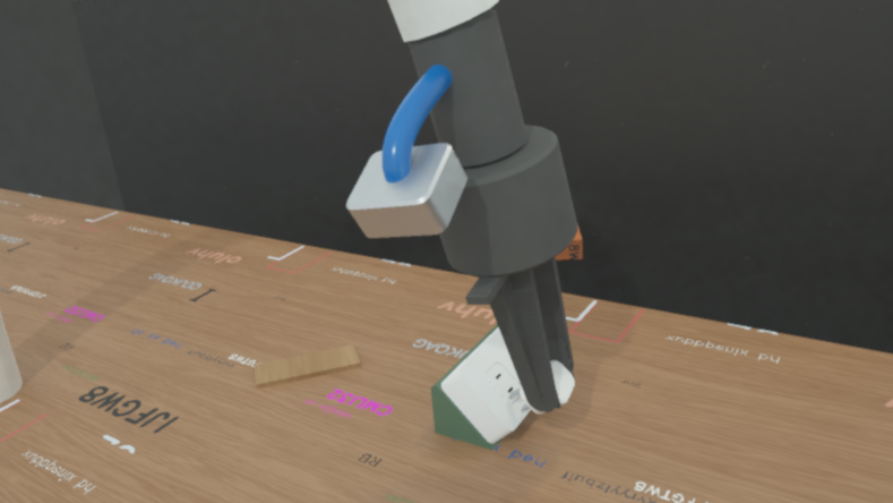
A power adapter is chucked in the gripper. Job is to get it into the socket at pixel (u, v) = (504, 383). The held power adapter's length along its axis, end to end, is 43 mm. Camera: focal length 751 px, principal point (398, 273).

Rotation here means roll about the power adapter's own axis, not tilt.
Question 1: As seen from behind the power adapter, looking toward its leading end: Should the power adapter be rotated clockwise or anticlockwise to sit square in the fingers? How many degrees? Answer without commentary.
0 degrees
